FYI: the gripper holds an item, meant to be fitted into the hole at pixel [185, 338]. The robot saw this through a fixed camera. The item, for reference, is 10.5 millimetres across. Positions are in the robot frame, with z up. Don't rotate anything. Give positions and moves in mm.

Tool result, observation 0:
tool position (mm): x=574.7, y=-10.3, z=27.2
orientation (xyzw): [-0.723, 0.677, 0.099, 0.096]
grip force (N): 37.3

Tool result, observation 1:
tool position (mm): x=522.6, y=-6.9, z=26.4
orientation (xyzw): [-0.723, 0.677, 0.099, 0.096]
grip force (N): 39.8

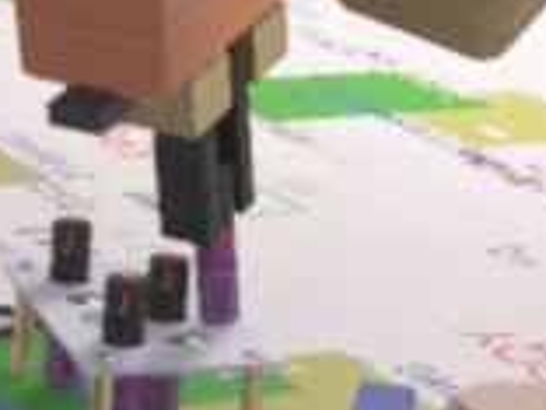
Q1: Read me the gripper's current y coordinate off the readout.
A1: -6.9 mm
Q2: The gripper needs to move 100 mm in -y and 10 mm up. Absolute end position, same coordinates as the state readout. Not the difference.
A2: x=522.6, y=-106.9, z=36.4
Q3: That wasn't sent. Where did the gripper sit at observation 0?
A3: x=574.7, y=-10.3, z=27.2
